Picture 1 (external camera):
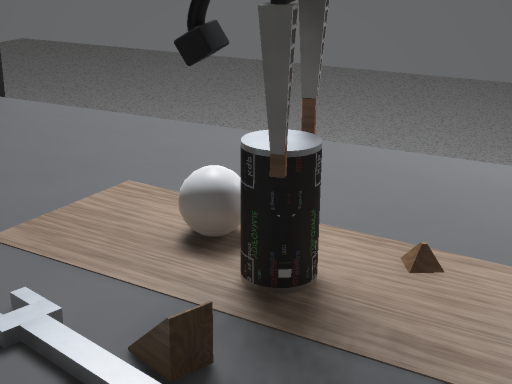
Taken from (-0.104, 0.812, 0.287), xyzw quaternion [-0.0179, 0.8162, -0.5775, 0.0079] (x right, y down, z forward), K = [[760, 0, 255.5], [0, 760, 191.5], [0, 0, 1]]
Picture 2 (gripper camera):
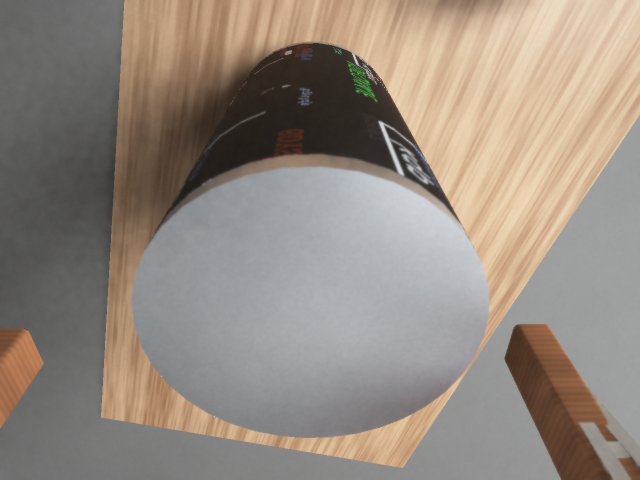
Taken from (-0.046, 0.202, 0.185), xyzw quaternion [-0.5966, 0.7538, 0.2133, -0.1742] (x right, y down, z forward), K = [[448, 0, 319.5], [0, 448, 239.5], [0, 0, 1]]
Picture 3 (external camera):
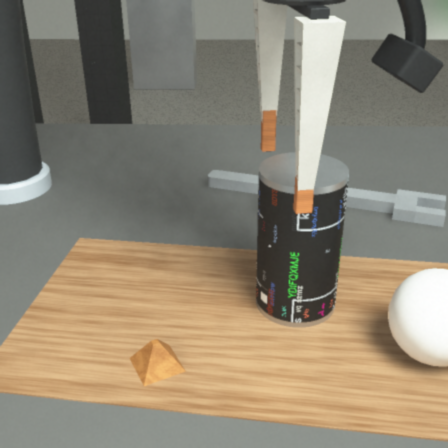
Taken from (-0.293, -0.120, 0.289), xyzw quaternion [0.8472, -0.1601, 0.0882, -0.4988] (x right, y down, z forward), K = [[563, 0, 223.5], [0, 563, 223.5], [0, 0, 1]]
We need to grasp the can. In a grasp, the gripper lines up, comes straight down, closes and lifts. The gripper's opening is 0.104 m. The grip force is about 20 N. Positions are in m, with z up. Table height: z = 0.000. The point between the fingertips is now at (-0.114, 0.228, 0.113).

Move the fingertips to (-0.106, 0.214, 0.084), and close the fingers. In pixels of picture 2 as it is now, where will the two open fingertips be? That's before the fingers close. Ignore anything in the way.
(127, 237) and (521, 234)

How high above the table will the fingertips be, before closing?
0.084 m

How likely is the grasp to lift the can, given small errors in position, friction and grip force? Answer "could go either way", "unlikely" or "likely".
likely

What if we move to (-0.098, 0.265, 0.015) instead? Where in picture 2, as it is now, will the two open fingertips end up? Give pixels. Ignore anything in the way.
(62, 155) and (324, 153)

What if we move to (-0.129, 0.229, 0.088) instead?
(110, 320) and (474, 317)
